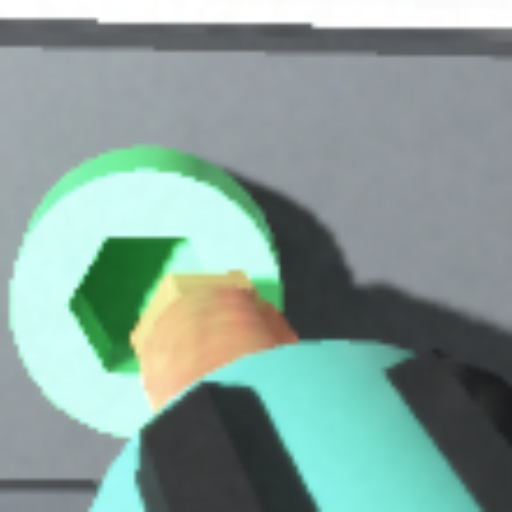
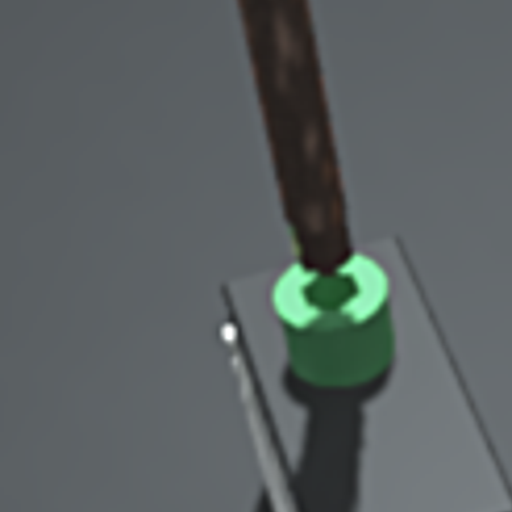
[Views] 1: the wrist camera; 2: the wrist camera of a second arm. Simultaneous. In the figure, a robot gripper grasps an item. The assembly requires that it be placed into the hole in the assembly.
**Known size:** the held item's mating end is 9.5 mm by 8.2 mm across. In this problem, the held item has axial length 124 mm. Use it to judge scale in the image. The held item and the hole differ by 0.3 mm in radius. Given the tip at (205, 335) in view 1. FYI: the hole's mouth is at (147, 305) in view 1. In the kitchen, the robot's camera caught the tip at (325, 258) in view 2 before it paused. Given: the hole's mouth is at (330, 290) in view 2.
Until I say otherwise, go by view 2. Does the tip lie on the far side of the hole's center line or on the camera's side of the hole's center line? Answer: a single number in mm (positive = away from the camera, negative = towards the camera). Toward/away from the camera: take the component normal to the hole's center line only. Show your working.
Tip at (325, 258), hole at (330, 290)
Gap along the axis ≈ 9.6 mm
Pushed straight in, it lands at (335, 306)
Its miss has a component of 16.0 px towards the camera
Scale that way ≈ 4.22 px/mm
Offset = 16.0 / 4.22 = 3.8 mm
Answer: -3.8
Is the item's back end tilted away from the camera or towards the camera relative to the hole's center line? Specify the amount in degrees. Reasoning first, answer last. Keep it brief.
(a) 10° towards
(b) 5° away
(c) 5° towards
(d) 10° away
If it were straight, the item would be seen about 51° from end-on
It's seen about 46° from end-on
Its back end leans 51 - 46 = 5° towards the camera, so its tip points away from the camera
Answer: c
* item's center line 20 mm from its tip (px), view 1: (235, 396)
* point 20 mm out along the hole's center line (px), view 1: (142, 360)
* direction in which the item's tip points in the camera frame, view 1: [-0.16, -0.27, 0.95]
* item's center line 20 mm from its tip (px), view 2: (305, 159)
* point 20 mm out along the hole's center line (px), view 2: (308, 189)
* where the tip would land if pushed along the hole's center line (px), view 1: (205, 310)
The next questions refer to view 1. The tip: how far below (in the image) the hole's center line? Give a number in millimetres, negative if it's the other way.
0.3
